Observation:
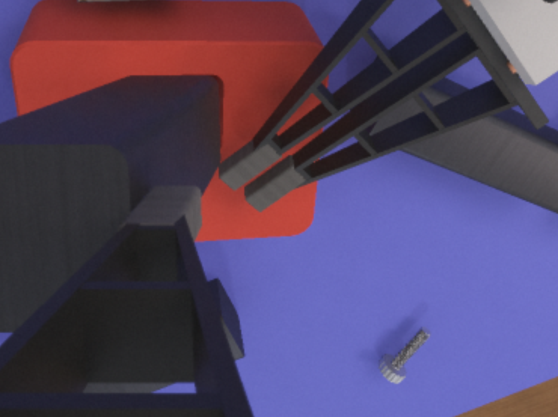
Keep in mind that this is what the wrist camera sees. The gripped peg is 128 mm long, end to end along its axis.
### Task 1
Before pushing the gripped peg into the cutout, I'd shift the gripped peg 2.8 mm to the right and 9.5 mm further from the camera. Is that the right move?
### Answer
No. Swing the gripped peg's rear end 11° to the right and 19° further from the camera, pivoting on its tip. Roll it 3° clockwise, as seen from its rear end. Then make that move, and push it straight in.

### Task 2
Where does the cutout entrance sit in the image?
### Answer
(178, 116)

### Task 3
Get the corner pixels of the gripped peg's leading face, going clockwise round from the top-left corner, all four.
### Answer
(119, 75), (218, 75), (221, 170), (125, 170)

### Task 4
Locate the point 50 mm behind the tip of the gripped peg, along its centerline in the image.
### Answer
(138, 151)

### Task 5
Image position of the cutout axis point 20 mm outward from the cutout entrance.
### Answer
(180, 140)

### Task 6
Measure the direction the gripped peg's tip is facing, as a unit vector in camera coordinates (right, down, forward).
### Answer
[0.00, -0.21, 0.98]

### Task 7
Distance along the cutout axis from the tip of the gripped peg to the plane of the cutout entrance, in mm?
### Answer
23.9 mm

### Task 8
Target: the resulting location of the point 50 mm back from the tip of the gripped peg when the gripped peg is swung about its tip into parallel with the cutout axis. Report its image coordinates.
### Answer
(175, 201)

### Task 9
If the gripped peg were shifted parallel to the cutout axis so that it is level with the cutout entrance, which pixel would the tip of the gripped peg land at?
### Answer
(169, 95)

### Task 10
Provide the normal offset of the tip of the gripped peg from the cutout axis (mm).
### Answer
9.9 mm
